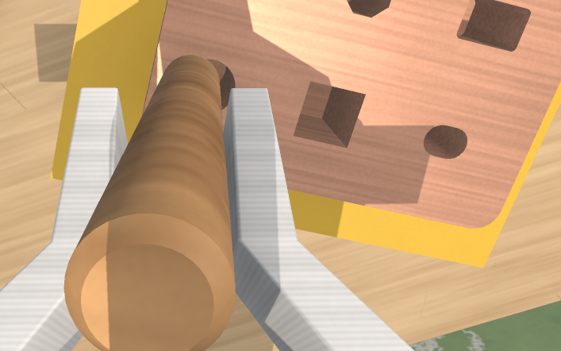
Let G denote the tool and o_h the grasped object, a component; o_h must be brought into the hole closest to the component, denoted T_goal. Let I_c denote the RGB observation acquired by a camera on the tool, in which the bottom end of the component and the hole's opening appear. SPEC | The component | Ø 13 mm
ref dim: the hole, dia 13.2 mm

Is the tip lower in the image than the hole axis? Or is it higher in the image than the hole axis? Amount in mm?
2 mm higher
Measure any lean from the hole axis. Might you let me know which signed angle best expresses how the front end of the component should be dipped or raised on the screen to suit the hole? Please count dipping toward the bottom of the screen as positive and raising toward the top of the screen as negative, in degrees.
-3°
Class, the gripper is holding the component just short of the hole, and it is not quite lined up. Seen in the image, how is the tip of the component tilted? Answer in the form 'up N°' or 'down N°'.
down 3°
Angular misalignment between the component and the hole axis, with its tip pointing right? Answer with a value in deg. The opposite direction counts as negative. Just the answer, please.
4
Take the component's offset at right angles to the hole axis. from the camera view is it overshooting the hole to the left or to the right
to the left
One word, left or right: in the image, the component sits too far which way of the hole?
left
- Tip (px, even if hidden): (191, 82)
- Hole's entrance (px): (207, 87)
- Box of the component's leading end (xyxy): [169, 61, 212, 103]
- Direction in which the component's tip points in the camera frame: [0.03, -0.29, 0.96]
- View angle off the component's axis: 10 deg
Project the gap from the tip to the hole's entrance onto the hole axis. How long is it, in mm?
Unclear from nearly end-on: roughly 0 to 6 mm. A side view would settle it.
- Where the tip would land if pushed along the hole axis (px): (190, 79)
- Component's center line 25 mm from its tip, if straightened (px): (194, 112)
